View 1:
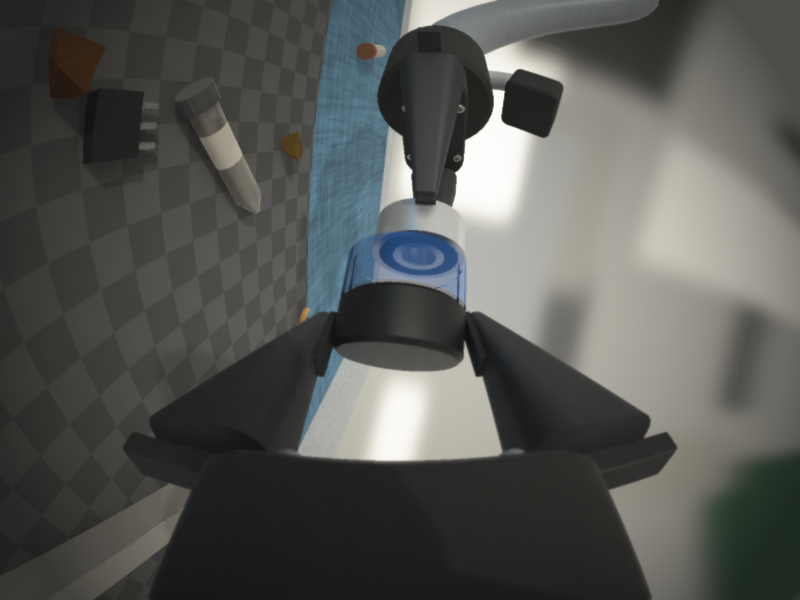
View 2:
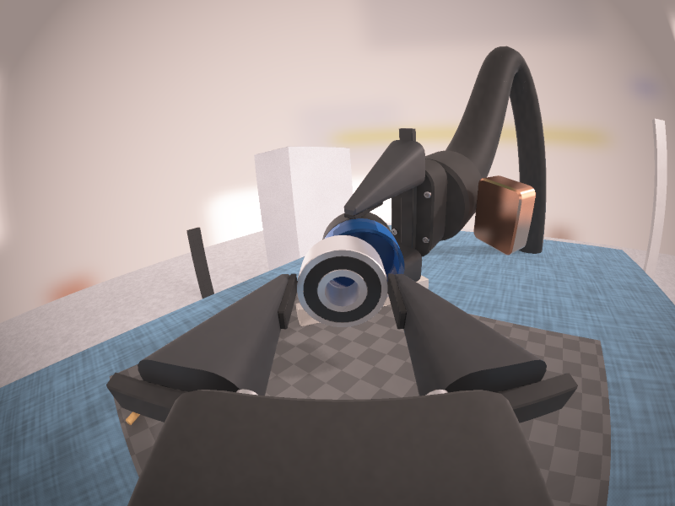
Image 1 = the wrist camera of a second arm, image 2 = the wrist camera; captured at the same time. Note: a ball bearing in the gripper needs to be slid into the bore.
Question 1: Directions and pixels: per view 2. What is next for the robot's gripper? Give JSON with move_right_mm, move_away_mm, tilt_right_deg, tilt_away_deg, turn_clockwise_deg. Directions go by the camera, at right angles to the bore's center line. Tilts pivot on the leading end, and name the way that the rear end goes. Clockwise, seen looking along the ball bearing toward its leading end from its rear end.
{"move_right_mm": 8.9, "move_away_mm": 3.6, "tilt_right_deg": 0, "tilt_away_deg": 0, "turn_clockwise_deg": 0}
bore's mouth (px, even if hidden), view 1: (407, 265)
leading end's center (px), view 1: (418, 257)
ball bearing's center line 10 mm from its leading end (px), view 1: (420, 236)
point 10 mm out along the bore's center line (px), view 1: (409, 242)
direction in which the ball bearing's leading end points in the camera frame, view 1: [-0.11, 0.92, -0.38]
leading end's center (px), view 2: (342, 274)
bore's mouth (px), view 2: (361, 270)
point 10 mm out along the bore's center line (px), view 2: (362, 280)
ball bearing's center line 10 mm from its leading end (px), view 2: (342, 285)
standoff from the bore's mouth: 9 mm
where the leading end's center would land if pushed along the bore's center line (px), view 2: (342, 264)
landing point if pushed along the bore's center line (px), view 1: (416, 278)
